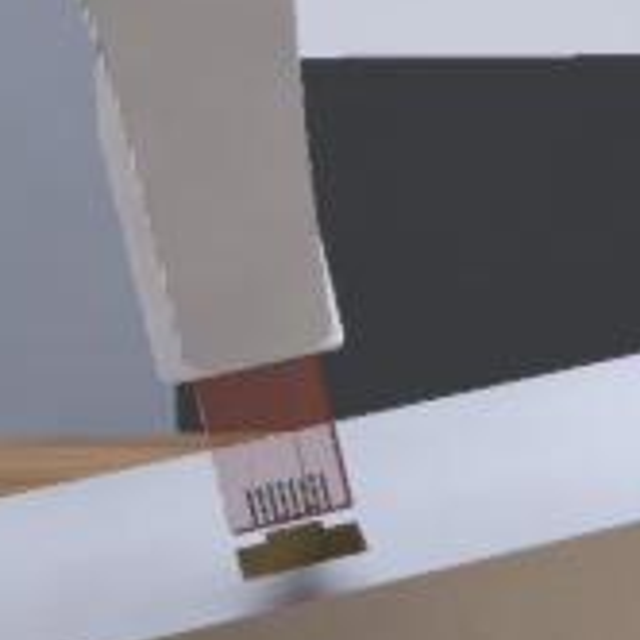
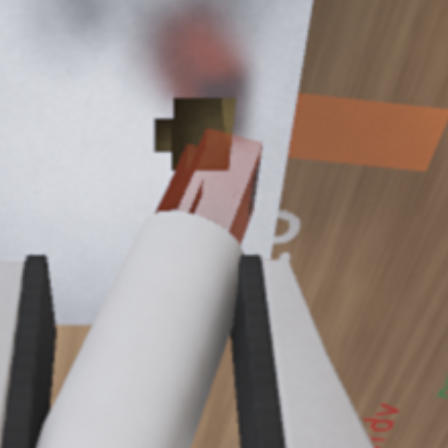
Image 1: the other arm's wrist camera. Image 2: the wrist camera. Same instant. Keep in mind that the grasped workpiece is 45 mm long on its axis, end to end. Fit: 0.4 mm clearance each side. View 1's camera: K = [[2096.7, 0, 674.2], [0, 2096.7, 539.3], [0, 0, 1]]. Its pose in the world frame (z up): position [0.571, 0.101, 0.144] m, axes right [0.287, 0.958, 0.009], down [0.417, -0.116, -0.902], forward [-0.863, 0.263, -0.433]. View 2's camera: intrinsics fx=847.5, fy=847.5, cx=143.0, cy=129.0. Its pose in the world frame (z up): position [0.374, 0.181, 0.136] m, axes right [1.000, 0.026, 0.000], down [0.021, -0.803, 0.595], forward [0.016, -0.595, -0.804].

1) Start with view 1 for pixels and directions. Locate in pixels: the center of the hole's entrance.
[301, 550]
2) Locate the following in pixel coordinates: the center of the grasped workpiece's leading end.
[291, 519]
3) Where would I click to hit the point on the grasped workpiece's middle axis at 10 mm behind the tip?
[266, 417]
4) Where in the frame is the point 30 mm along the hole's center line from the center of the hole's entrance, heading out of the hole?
[240, 262]
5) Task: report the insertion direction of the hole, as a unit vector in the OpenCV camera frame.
[0.10, 0.88, 0.46]
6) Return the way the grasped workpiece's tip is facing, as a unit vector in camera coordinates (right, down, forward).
[0.21, 0.97, 0.14]
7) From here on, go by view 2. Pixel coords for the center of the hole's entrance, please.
[202, 135]
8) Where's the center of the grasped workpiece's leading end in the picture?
[231, 169]
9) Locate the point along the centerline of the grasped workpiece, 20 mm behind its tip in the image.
[176, 302]
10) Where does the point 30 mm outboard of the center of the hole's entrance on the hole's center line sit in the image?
[218, 352]
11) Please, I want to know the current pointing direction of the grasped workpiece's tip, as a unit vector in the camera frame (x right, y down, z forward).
[0.35, -0.65, 0.68]
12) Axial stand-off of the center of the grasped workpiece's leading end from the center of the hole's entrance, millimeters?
5.1 mm
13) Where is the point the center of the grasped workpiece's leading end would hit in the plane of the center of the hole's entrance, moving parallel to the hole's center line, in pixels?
[228, 139]
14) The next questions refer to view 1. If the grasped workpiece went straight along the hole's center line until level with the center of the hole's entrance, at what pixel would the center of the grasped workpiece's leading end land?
[301, 565]
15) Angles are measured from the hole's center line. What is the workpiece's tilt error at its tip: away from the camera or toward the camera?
The tip is off by 20° toward the camera.
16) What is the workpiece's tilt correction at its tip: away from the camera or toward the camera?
The tip needs 20° away from the camera.
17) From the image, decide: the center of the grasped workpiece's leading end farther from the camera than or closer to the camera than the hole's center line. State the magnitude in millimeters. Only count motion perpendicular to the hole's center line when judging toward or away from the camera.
3.3 mm closer
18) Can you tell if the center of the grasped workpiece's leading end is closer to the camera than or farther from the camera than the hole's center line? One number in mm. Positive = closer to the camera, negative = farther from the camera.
3.3
